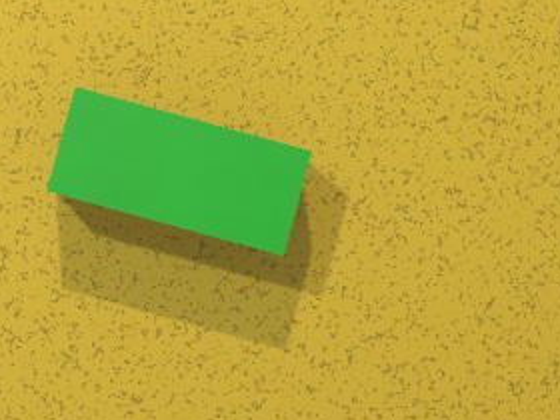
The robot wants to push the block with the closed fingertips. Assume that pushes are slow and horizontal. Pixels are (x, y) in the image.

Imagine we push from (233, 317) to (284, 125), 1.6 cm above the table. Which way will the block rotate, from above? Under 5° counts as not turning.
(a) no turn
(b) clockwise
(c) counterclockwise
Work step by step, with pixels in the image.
In the image, it goes mostly up.
The center of mass is at (178, 171).
The push's line passes right of the center of mass.
Pushing up, right of the center of mass, turns it counterclockwise.
Answer: c
